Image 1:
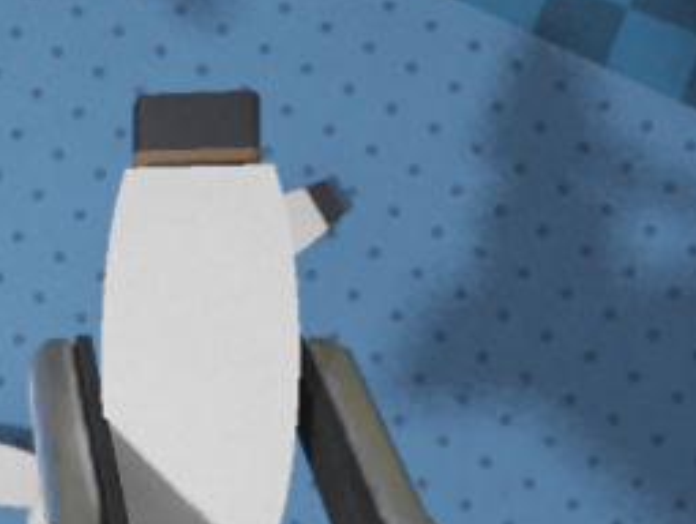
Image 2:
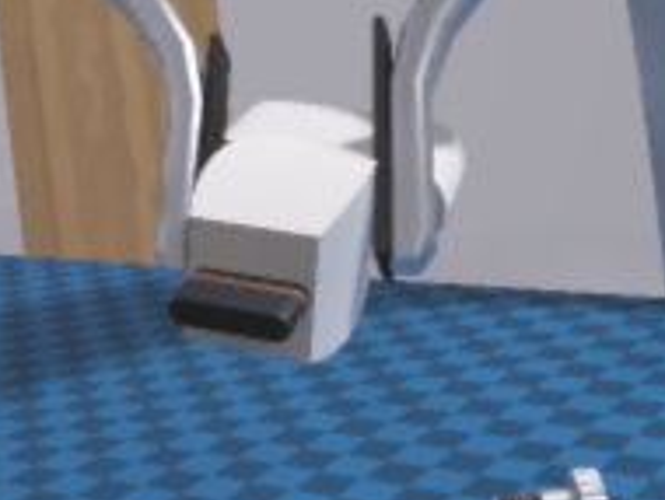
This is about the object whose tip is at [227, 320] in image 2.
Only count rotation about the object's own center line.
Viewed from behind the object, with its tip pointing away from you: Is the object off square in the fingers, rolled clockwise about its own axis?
No

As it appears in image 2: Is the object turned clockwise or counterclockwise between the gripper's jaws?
Clockwise

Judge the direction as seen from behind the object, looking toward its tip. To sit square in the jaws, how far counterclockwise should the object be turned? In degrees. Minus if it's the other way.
-12
